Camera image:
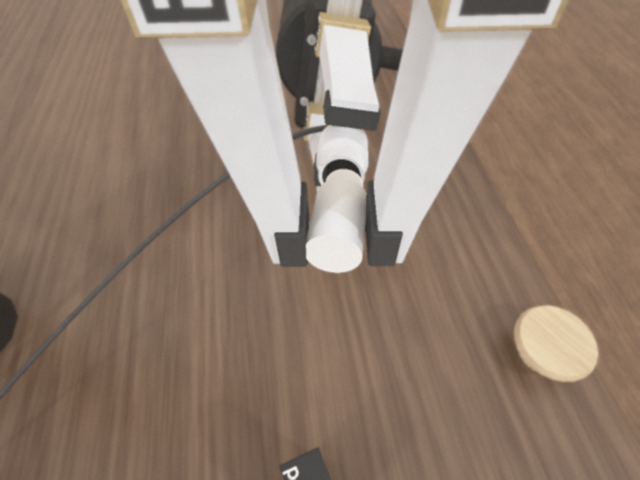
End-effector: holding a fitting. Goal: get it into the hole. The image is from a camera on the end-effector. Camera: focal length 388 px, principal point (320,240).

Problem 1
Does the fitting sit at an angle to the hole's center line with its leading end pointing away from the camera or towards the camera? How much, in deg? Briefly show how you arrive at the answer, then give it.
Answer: If it were straight, the fitting would be seen about 32° from end-on
It's seen about 41° from end-on
Its back end leans 41 - 32 = 9° away from the camera, so its leading end points towards the camera
Answer: 9° towards

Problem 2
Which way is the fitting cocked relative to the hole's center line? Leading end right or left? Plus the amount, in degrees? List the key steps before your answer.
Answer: Leading end at (344,183)
30 mm back along its center line: (333,253)
If it were straight, that would be at (341,242)
The difference has a component of 8.2 px left
At about 3.64 px/mm, that's 8.2 / 3.64 = 2.3 mm
Its back end leans asin(2.3 / 30) = 4° that way, so its leading end points right
Answer: 4° right

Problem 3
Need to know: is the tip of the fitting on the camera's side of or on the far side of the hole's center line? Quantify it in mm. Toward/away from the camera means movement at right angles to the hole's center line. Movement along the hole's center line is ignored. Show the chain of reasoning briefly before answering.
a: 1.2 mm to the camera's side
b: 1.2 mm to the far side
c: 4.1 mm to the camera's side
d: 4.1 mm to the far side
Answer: Leading end at (344,183), hole at (341,176)
Gap along the axis ≈ 11.5 mm
Pushed straight in, it lands at (345,166)
Its miss has a component of 10.2 px towards the camera
Scale that way ≈ 2.48 px/mm
Offset = 10.2 / 2.48 = 4.1 mm
Answer: c

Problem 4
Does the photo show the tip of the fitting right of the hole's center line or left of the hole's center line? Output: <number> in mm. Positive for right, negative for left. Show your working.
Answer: Leading end at (344,183), hole at (341,176)
Gap along the axis ≈ 11.5 mm
Pushed straight in, it lands at (345,166)
Its miss has a component of 3.5 px right
Scale that way ≈ 2.81 px/mm
Offset = 3.5 / 2.81 = 1.2 mm
Answer: 1.2
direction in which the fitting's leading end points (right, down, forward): [0.15, -0.74, 0.65]
